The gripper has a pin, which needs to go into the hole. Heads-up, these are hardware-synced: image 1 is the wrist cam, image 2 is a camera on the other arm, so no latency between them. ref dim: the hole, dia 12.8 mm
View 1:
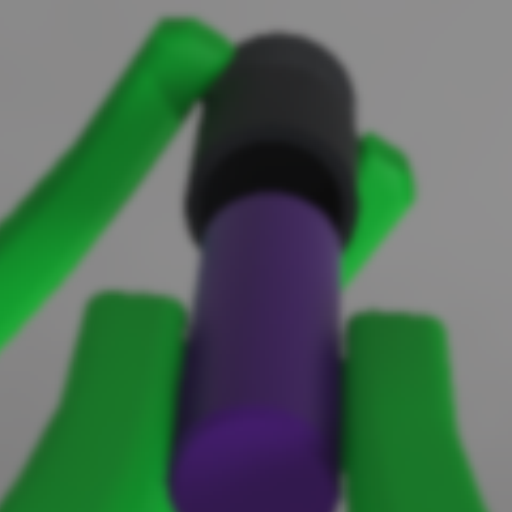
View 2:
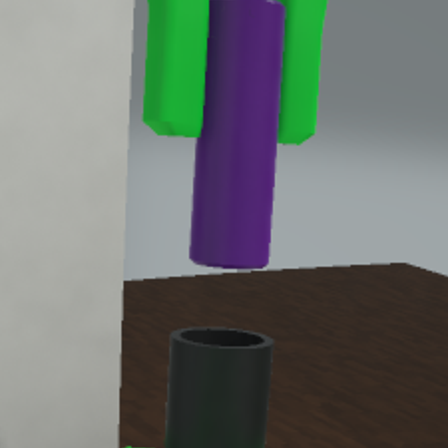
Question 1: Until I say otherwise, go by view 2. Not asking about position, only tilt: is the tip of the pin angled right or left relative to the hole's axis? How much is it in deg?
0°
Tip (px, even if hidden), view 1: (270, 257)
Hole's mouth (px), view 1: (271, 207)
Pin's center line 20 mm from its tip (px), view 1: (263, 361)
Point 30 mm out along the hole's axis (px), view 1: (260, 354)
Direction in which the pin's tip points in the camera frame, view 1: [0.08, -0.41, 0.91]
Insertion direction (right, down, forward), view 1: [0.08, -0.41, 0.91]
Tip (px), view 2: (228, 264)
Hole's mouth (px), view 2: (222, 337)
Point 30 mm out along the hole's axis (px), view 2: (235, 138)
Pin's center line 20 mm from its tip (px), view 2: (237, 131)
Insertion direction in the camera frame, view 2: [-0.06, 0.94, 0.32]
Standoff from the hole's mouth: 11 mm
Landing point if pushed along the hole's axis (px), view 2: (223, 337)
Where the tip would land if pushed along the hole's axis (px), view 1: (274, 207)
